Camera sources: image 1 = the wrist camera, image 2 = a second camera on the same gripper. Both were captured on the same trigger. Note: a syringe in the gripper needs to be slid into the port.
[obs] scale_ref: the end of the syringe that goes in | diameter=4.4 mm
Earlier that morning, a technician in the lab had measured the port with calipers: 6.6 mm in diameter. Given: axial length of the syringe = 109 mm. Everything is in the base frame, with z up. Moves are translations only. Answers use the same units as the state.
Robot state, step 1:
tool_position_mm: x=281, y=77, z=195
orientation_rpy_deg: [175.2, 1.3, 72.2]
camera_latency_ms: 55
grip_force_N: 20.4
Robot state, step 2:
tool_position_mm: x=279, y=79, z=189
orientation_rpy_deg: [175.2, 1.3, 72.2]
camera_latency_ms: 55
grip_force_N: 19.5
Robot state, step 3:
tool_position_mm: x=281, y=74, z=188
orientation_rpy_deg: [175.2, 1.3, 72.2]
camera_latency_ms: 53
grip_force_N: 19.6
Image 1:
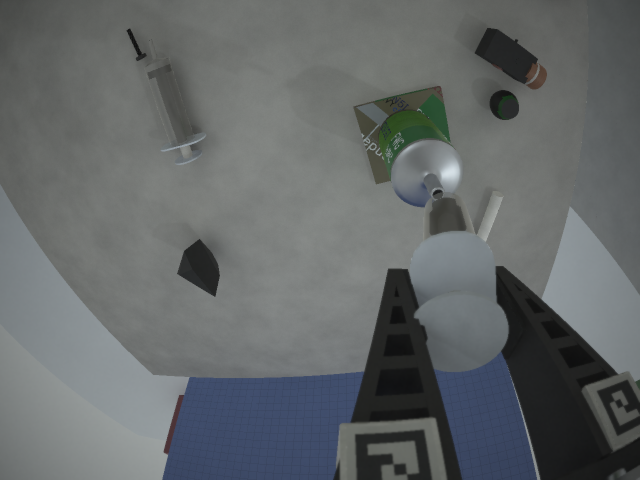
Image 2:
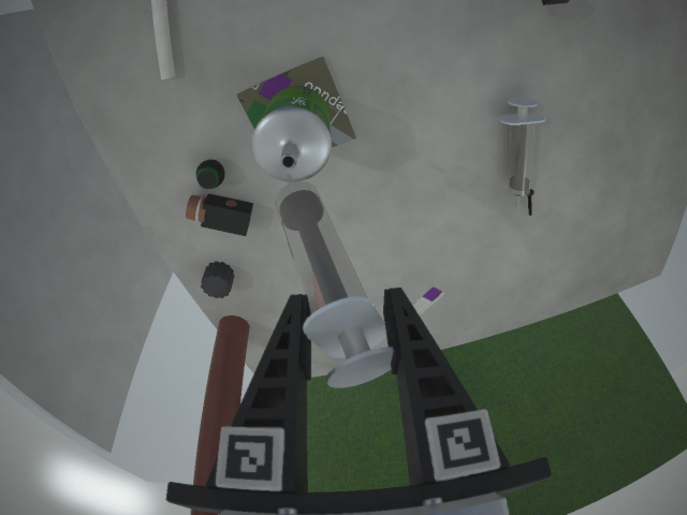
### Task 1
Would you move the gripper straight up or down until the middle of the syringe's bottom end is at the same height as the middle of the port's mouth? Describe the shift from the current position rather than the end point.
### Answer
x=0, y=0, z=-12
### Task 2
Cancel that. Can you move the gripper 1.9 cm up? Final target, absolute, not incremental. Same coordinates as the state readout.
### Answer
x=281, y=74, z=207
